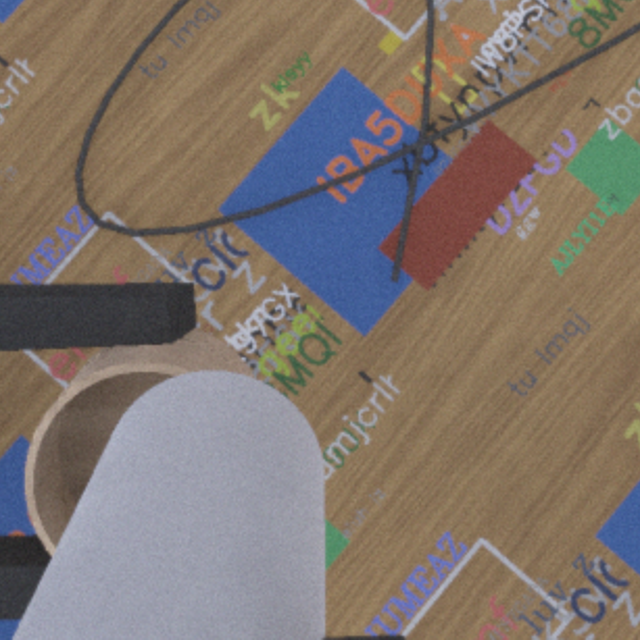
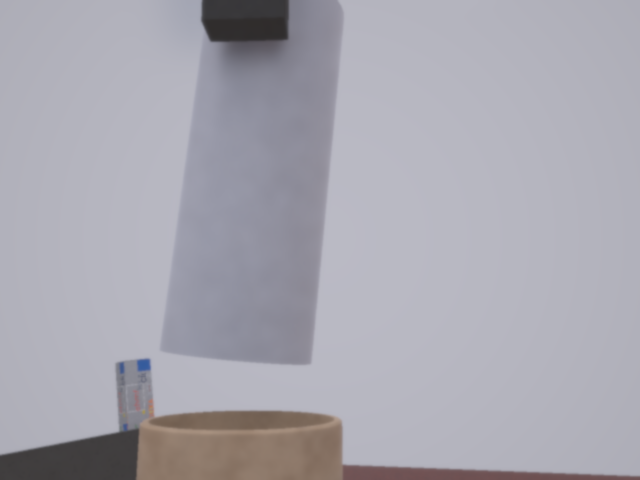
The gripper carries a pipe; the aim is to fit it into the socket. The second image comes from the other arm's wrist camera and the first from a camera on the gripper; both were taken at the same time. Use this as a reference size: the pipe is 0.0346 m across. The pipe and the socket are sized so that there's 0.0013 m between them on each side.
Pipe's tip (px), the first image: (214, 477)
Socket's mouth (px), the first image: (144, 482)
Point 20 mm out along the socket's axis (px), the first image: (128, 522)
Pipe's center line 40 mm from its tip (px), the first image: (184, 605)
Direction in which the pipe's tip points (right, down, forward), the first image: [0.04, -0.11, 0.99]
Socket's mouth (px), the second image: (243, 419)
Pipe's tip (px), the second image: (236, 356)
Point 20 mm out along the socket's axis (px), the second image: (245, 319)
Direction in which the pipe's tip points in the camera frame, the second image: [-0.09, 0.98, -0.16]
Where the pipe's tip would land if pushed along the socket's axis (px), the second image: (234, 413)
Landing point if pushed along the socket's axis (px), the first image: (218, 454)
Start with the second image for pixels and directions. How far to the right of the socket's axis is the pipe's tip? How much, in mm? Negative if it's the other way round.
-2
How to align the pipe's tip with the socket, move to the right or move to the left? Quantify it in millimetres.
Right, 2 mm
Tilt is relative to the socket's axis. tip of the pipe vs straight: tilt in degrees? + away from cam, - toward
+3.1°
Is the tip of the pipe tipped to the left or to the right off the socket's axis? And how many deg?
Left, 5.1 deg
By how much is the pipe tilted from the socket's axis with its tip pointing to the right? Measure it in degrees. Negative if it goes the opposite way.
-5.1
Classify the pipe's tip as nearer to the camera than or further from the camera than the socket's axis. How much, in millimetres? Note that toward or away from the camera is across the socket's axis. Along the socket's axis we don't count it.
Further, 13 mm
